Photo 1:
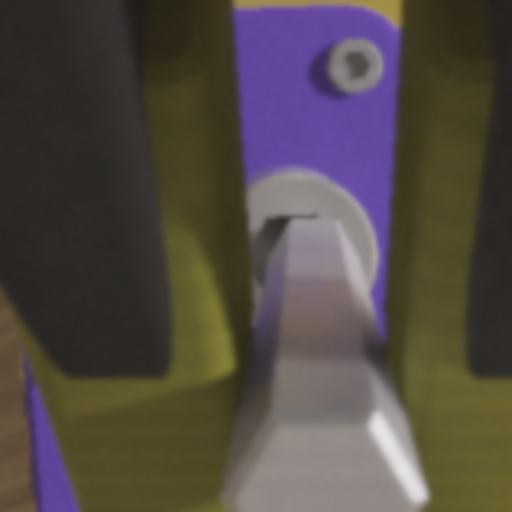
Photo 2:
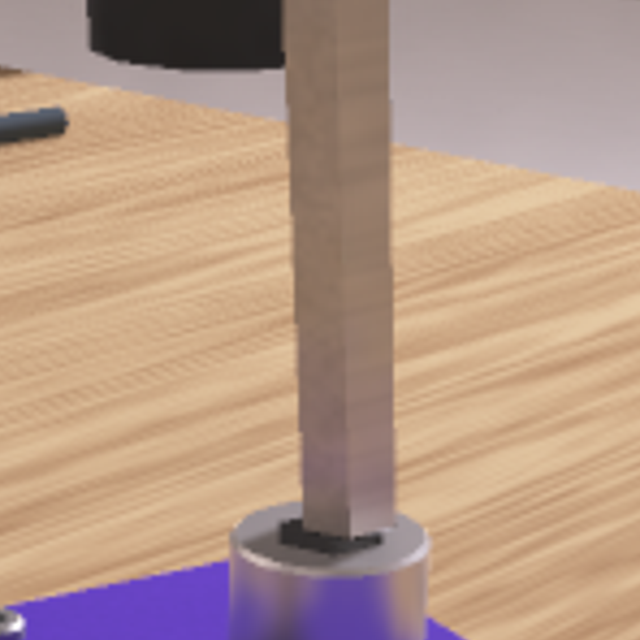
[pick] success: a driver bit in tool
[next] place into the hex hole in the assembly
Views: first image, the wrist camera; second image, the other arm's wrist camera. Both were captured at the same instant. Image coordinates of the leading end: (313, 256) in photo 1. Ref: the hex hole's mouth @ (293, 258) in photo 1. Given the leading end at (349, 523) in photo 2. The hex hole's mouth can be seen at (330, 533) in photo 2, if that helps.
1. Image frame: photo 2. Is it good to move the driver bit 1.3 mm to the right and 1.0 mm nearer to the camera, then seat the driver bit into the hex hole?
Not yet. That move goes the wrong way. Tilt the driver bit's rear end 4 deg to the right and 2 deg further from the camera, pivoting on its leading end. Move the driver bit 1.3 mm to the left and 1.0 mm nearer to the camera. Then slide it straight in.
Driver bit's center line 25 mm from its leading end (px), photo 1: (316, 308)
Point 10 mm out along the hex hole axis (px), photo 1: (302, 275)
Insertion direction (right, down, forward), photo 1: [-0.06, -0.25, 0.97]
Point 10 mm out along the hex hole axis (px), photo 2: (335, 390)
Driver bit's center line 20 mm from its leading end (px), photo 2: (341, 229)
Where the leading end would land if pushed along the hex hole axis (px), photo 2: (349, 528)
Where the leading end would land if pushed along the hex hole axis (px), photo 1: (313, 255)
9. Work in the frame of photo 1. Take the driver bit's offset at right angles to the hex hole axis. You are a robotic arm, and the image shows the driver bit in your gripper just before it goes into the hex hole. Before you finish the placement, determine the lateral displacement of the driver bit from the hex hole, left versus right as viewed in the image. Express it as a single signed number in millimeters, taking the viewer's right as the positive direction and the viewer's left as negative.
+1.6 mm
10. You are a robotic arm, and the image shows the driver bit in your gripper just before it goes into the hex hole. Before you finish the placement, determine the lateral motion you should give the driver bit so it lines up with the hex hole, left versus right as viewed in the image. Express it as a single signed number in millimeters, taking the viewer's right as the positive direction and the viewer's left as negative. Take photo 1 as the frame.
-1.6 mm
